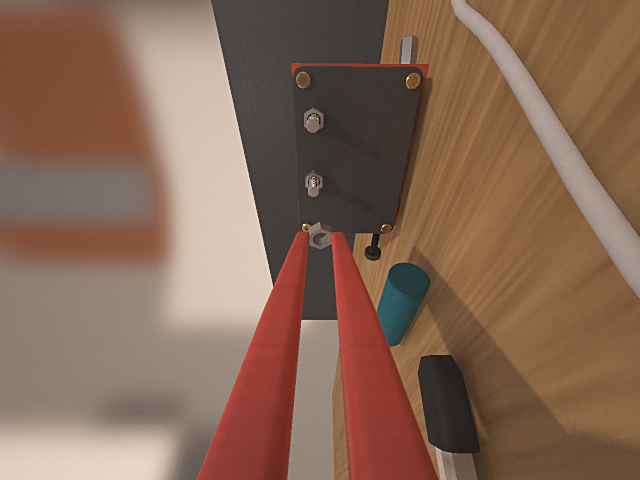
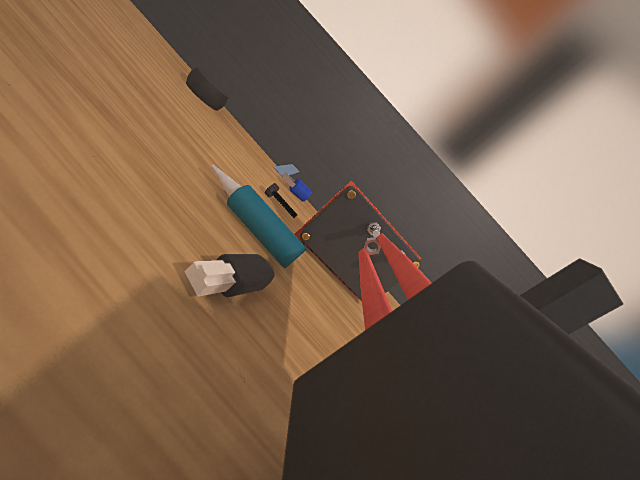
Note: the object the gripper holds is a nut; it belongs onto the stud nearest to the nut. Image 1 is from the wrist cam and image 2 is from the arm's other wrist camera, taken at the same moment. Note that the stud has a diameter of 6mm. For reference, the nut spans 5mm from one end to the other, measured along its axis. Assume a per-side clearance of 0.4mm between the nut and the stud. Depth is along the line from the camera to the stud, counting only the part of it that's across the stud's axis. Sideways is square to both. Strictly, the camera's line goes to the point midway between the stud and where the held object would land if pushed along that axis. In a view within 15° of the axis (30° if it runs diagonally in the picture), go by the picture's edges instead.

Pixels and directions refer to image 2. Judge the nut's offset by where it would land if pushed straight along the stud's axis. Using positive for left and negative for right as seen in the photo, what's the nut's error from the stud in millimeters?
+4.9 mm
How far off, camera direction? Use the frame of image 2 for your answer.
4.2 mm too close to the camera.
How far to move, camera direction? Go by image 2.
4.2 mm away from the camera.
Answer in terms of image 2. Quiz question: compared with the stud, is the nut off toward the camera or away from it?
Toward it
